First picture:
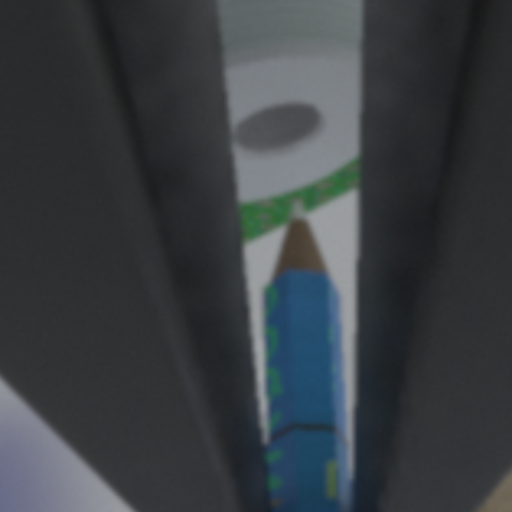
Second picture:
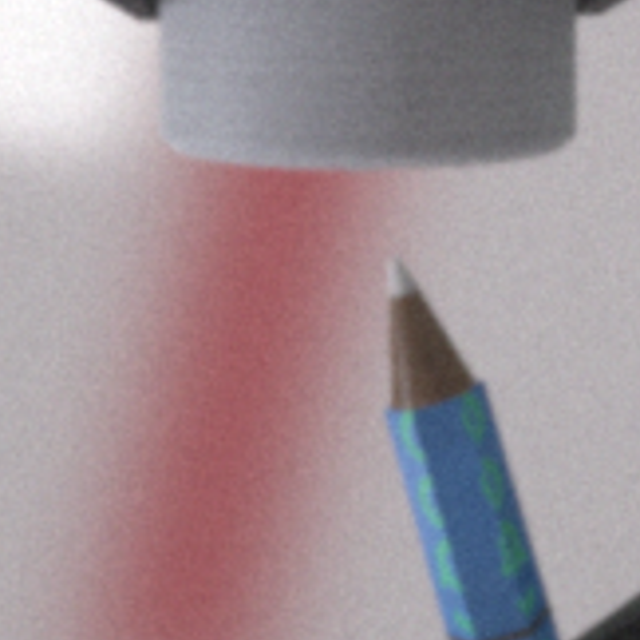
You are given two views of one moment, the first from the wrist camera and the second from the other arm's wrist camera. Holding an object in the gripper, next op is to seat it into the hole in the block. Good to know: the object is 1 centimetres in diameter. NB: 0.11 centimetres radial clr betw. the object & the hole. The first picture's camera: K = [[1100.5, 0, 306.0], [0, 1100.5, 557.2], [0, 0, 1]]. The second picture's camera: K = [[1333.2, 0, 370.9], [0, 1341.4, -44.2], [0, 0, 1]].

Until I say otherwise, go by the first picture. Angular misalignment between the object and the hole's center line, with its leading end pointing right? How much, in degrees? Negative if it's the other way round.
10

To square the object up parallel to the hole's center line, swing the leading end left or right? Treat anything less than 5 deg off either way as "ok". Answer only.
left

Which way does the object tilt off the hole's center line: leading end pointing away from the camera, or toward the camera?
away

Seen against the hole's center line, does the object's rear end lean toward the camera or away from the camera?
toward

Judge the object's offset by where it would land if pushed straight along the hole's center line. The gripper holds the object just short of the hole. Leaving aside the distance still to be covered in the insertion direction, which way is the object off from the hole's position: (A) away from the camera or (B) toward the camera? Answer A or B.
B

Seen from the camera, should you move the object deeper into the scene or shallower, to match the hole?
Deeper
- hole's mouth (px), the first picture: (277, 131)
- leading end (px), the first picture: (297, 204)
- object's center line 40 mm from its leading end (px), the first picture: (309, 487)
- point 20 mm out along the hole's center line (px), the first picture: (312, 272)
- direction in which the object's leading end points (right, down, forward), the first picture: [-0.04, -0.94, 0.34]
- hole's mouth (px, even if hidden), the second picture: (367, 137)
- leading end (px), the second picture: (394, 258)
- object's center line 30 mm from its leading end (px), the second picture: (485, 574)
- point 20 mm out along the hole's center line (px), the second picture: (368, 348)
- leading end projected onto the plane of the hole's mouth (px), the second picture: (394, 135)
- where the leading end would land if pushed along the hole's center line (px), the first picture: (277, 121)
